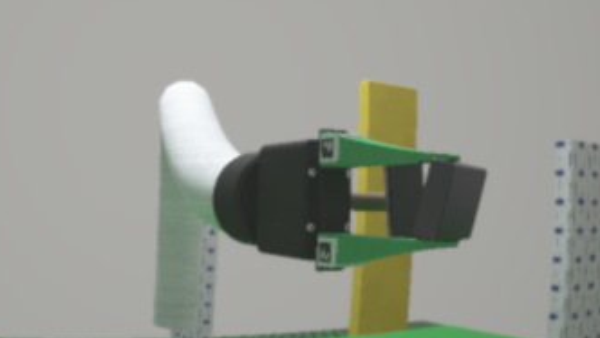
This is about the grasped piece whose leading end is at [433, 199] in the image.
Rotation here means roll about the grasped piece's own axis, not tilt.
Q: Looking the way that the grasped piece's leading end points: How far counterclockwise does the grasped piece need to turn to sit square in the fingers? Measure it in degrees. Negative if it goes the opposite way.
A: -15
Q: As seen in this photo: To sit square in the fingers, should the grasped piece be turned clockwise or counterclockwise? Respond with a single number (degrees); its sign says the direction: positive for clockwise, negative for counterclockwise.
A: -15
